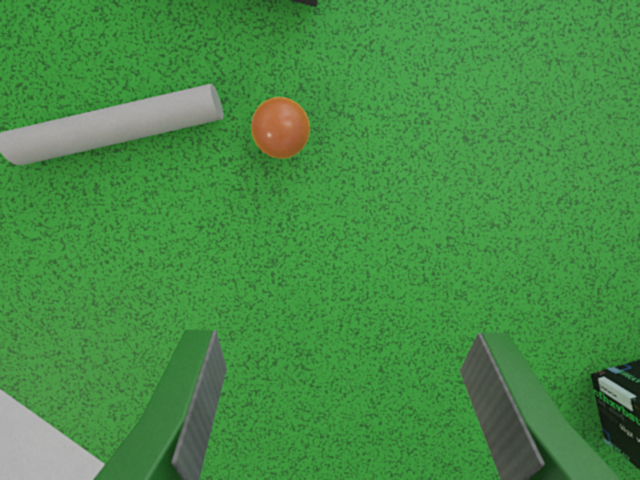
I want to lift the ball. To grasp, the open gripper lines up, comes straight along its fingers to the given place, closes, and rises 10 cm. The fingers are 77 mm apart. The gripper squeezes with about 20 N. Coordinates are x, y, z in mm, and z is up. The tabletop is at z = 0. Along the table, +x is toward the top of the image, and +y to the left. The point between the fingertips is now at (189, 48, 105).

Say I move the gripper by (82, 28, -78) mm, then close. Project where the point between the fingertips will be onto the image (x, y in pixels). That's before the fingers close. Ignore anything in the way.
(279, 134)

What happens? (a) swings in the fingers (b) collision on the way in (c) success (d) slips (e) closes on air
d
